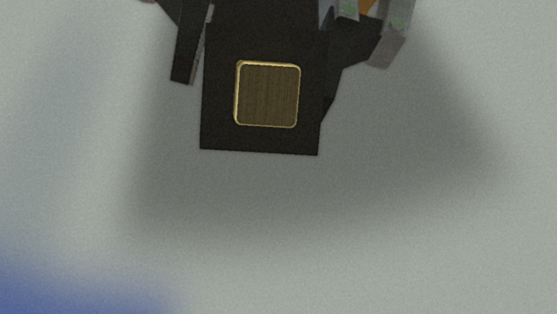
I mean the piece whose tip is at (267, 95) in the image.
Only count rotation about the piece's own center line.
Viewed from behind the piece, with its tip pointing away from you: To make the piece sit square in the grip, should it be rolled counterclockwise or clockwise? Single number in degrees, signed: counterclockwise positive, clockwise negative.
12

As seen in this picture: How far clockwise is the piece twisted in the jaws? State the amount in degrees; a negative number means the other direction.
-12
